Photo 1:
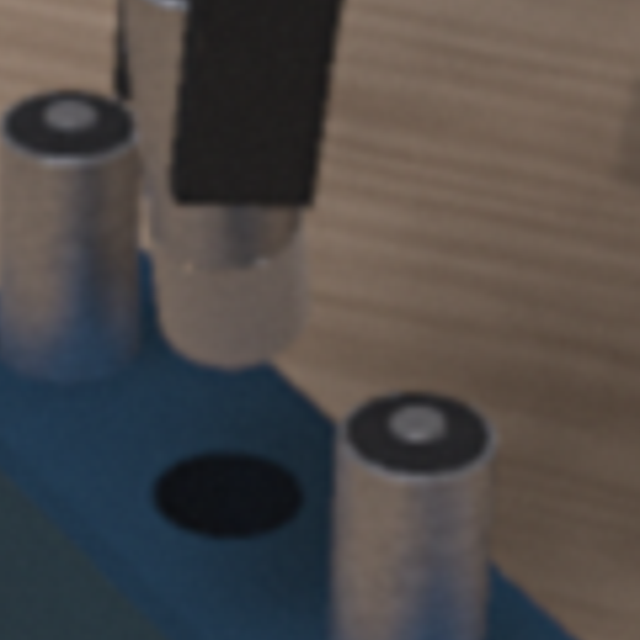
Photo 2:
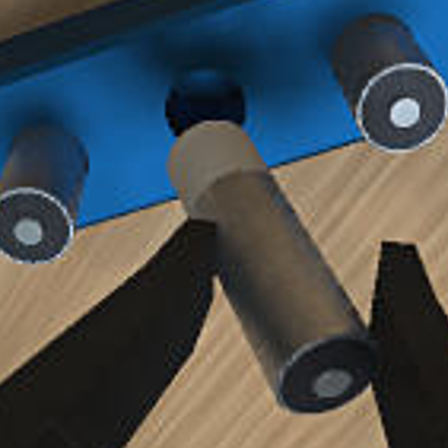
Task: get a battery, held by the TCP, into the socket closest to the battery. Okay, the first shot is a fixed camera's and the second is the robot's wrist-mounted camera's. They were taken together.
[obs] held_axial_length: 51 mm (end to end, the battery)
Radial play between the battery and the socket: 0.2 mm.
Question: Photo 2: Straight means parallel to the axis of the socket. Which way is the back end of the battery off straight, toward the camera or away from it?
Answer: Away from the camera, by 11°.
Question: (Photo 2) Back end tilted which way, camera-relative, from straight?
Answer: Away from the camera.
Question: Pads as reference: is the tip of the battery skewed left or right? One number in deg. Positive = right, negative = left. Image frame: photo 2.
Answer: -27
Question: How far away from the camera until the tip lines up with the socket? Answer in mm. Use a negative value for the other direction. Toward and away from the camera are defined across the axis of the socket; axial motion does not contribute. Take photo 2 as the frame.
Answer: 0
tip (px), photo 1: (235, 310)
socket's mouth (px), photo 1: (227, 495)
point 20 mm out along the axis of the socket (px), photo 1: (233, 323)
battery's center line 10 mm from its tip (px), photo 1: (228, 242)
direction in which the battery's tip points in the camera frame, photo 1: [0.04, 0.66, 0.75]
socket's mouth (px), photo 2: (205, 110)
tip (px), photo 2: (209, 158)
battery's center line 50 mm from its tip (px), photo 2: (329, 377)
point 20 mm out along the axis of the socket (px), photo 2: (208, 156)
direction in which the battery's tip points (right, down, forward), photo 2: [-0.30, -0.68, 0.67]
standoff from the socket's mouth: 21 mm
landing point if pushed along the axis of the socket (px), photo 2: (206, 110)
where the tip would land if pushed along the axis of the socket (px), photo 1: (229, 494)
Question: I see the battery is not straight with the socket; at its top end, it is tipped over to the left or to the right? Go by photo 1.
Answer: It is tipped to the left.
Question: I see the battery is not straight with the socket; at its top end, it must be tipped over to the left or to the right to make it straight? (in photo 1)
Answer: It must be tipped to the right.
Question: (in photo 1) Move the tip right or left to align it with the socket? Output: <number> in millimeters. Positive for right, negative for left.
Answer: 0
